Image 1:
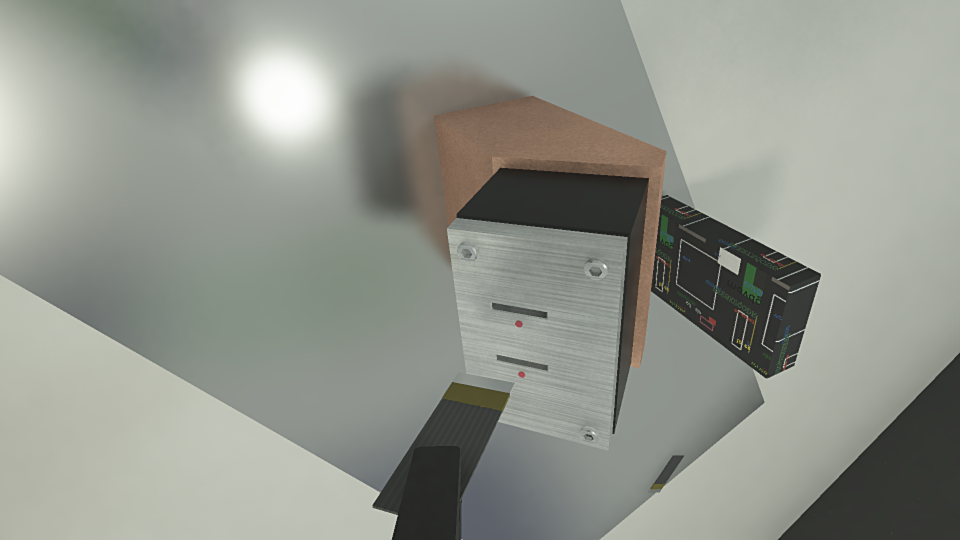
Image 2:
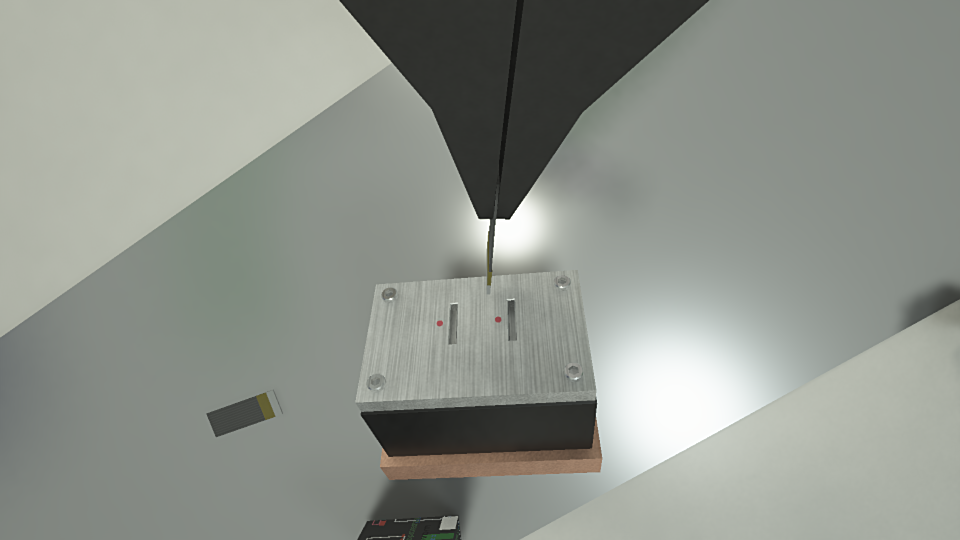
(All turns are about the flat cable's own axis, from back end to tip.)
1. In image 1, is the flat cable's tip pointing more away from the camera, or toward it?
away
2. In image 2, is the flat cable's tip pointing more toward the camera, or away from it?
away
